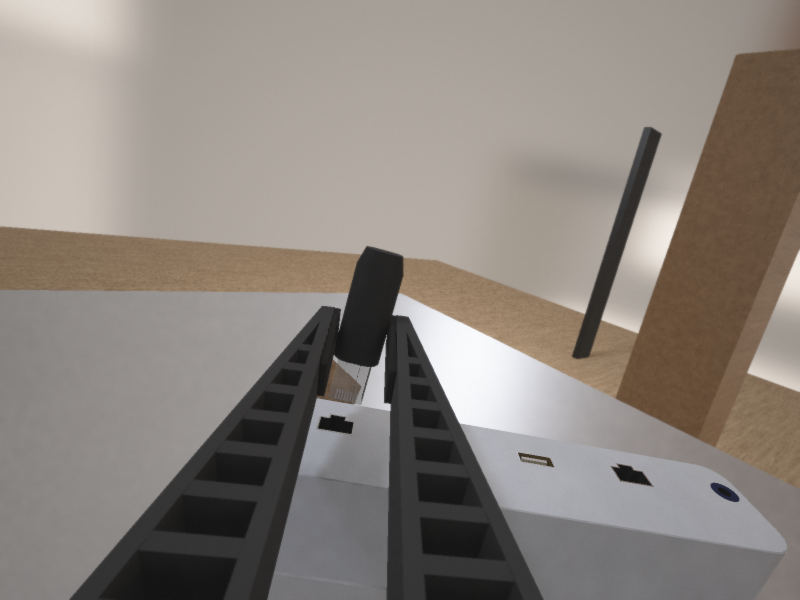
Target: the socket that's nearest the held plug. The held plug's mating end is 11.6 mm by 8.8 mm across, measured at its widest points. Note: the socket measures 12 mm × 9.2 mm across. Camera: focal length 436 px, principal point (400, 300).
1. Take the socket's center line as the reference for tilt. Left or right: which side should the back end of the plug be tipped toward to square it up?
Left

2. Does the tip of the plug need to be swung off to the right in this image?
Yes.

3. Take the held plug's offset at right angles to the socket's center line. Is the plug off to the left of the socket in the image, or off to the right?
It's off to the right.

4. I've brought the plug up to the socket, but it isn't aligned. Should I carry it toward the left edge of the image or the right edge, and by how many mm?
The left edge, 1.5 mm

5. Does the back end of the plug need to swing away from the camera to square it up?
No

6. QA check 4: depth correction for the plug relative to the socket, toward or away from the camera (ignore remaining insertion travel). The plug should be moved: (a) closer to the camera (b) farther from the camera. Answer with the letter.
a

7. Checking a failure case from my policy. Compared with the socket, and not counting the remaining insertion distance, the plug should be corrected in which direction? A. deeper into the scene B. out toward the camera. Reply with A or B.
B

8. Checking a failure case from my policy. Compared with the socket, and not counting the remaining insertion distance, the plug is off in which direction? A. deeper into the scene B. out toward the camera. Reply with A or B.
A
